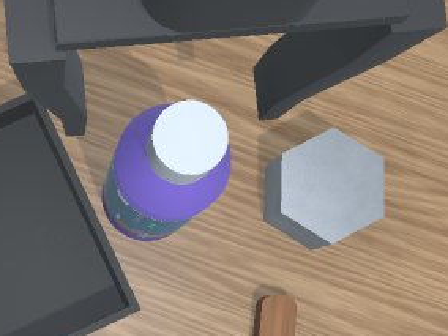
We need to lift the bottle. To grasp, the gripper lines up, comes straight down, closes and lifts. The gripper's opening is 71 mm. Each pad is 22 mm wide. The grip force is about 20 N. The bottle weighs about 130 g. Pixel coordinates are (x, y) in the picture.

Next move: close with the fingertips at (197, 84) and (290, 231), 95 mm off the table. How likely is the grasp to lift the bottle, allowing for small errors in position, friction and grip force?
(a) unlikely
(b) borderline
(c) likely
a
